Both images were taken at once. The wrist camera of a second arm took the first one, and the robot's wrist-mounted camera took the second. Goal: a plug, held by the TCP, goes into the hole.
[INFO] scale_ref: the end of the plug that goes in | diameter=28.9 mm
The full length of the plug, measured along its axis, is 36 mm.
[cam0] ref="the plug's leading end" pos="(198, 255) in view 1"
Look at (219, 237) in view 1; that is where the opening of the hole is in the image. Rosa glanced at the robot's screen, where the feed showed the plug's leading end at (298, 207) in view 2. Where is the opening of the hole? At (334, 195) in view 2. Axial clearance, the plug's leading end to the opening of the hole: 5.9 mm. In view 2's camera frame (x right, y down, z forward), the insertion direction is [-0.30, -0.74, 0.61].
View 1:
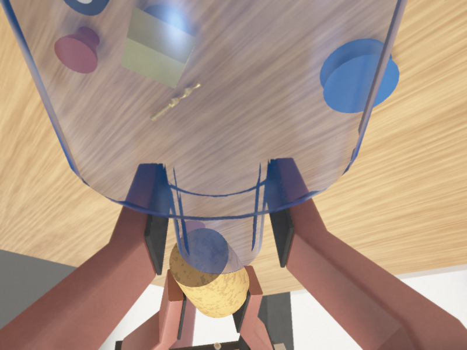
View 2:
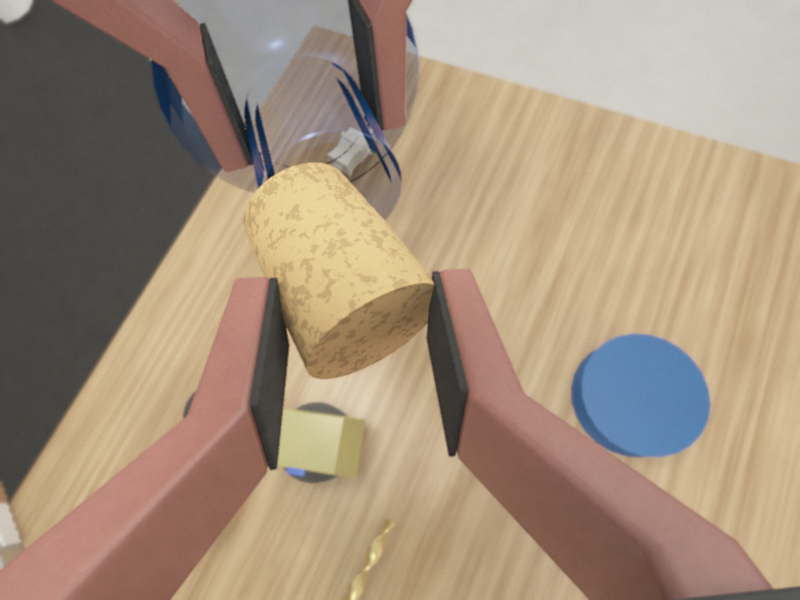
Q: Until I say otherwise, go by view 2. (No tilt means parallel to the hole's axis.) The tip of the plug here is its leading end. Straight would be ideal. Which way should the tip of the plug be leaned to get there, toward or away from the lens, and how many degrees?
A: Away from the lens, 12°
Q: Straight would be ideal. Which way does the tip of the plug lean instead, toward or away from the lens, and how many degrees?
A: Toward the lens, 12°
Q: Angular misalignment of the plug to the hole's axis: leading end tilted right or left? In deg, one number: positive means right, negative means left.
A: -13
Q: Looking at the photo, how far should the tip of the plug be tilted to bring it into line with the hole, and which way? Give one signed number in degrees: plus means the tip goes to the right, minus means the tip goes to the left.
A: 13°
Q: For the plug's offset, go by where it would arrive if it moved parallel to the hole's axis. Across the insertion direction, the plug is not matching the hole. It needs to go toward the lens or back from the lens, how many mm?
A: Back from the lens, 4 mm.
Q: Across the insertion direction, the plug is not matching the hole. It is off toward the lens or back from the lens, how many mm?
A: Toward the lens, 4 mm.
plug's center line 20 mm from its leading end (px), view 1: (211, 273)
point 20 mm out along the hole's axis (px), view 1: (220, 266)
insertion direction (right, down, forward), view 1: [0.00, -0.80, -0.60]
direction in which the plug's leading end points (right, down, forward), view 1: [-0.20, -0.64, -0.74]
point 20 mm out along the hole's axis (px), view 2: (354, 251)
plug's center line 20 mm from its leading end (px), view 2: (338, 273)
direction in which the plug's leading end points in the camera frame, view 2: [-0.52, -0.76, 0.40]
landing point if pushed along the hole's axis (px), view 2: (293, 192)
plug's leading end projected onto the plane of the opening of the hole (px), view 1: (197, 246)
